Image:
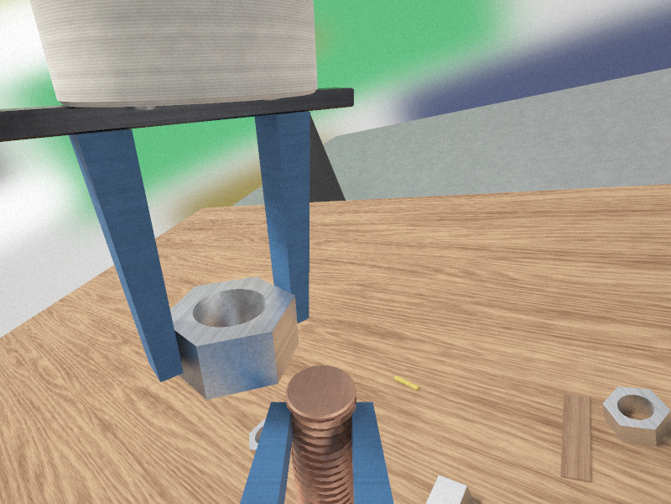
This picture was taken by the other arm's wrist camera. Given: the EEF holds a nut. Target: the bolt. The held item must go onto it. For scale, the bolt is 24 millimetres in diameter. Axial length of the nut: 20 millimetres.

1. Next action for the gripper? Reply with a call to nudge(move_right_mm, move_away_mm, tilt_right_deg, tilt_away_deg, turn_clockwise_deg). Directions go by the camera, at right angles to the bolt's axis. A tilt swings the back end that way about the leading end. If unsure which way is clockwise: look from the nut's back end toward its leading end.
nudge(26.3, -20.2, -1, -4, 0)
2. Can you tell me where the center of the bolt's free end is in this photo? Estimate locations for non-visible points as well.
(320, 388)
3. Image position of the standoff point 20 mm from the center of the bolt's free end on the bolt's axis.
(317, 341)
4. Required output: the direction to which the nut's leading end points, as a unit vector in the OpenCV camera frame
[0.03, 0.91, 0.41]
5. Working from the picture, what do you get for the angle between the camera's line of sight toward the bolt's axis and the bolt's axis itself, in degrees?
44°
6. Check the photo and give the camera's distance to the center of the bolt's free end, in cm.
14.6 cm
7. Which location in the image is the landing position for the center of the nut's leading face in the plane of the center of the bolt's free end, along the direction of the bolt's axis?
(238, 359)
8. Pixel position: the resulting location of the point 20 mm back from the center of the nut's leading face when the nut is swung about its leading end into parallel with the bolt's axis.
(229, 310)
